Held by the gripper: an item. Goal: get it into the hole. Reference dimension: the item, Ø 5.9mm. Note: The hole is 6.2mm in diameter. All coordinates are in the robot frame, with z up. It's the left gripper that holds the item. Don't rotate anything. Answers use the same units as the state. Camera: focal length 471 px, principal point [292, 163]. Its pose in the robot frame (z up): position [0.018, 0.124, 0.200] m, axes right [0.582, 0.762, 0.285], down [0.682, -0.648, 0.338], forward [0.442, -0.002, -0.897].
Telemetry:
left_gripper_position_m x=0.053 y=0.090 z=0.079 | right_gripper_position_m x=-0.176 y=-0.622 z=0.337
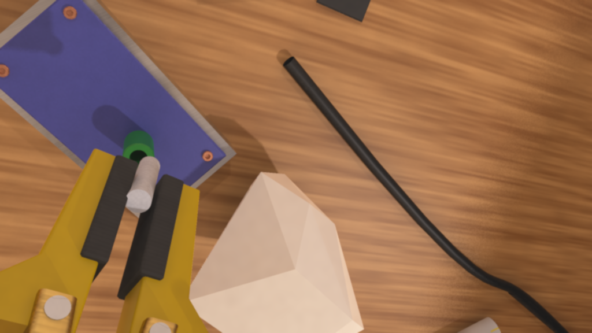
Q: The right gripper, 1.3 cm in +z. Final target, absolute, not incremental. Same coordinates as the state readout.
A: x=-0.176 y=-0.622 z=0.350
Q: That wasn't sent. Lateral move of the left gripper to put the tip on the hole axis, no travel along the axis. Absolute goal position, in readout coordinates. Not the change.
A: x=0.056 y=0.082 z=0.079
